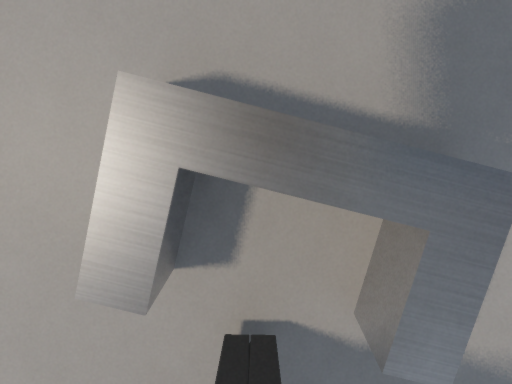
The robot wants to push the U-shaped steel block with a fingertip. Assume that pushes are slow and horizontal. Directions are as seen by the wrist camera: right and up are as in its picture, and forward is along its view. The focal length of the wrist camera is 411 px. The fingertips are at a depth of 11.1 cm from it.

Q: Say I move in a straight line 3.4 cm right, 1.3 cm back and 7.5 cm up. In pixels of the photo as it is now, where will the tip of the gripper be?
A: (390, 54)

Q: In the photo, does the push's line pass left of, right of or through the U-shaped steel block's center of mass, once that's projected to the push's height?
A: Right of it

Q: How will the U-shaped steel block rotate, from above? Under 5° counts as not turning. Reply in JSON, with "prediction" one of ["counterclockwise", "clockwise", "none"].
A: {"prediction": "counterclockwise"}
